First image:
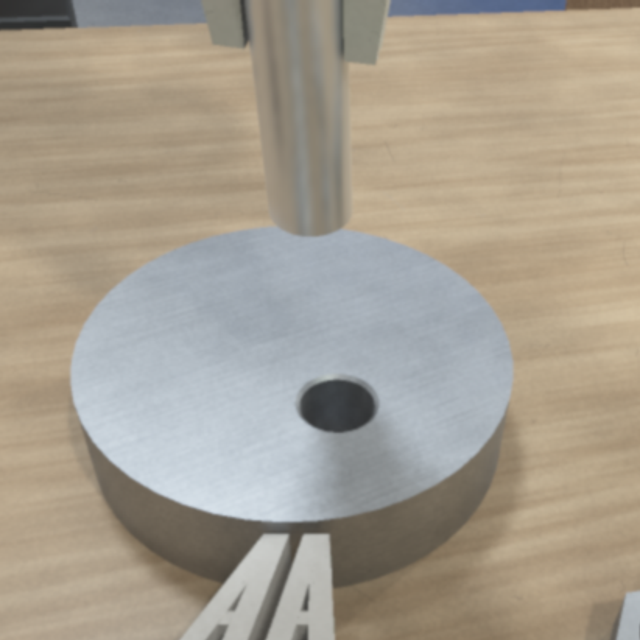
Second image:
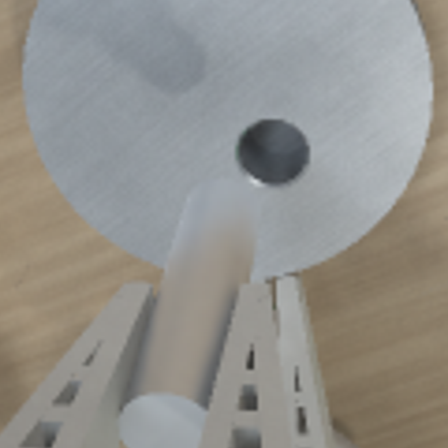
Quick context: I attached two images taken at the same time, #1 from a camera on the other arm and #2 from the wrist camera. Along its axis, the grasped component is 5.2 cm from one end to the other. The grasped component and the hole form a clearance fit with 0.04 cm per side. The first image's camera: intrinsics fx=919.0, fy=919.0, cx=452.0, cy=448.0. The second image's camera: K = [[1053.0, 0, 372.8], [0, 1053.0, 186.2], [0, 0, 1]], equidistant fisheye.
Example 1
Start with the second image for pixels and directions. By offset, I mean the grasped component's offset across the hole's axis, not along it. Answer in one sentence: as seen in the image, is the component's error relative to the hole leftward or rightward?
Its error is leftward.
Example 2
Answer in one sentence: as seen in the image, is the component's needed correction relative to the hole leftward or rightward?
Its needed correction is rightward.
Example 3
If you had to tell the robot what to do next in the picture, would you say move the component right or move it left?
I'd say move it right.
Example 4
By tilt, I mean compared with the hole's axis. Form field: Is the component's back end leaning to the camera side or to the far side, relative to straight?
The back end leans 6° to the far side.
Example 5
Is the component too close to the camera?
Yes.
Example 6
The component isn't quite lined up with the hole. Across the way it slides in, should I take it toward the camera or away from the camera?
away
